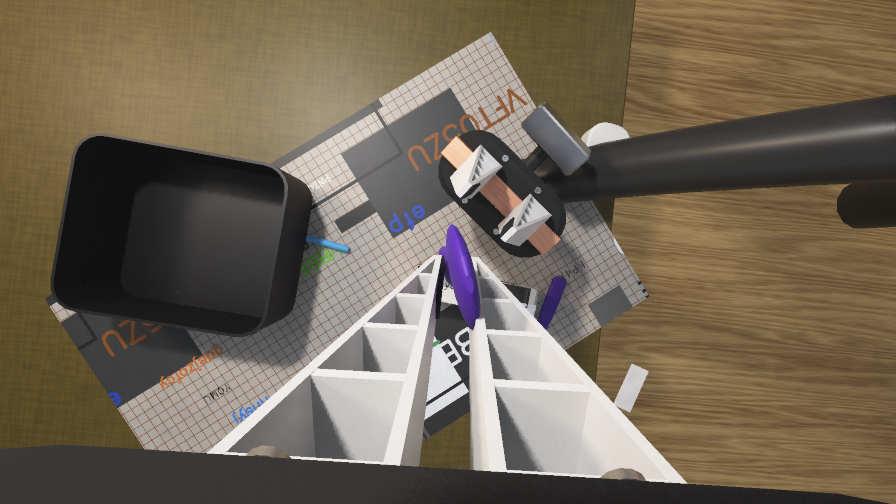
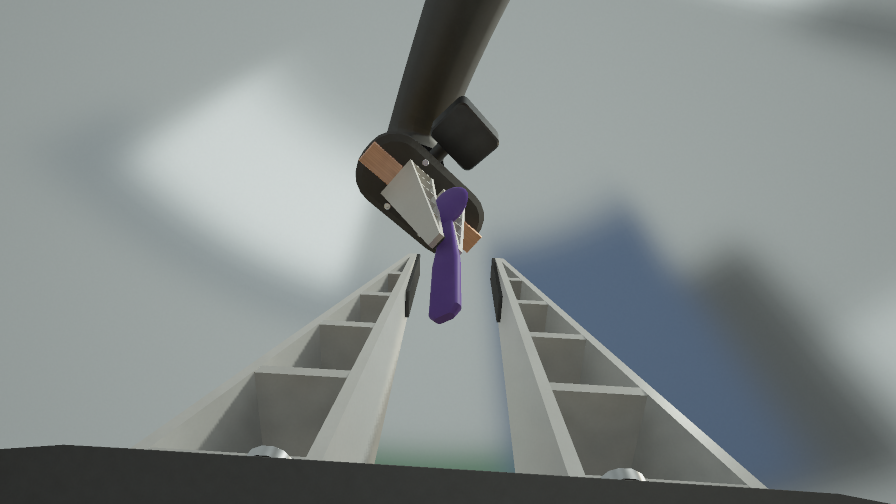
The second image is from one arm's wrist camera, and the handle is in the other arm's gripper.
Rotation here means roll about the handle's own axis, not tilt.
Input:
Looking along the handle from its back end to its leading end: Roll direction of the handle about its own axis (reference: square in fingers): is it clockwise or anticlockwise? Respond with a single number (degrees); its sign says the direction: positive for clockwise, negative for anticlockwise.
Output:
-15
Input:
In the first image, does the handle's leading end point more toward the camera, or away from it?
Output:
Away
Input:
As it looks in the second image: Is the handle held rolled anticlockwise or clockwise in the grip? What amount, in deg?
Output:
Clockwise, 15°
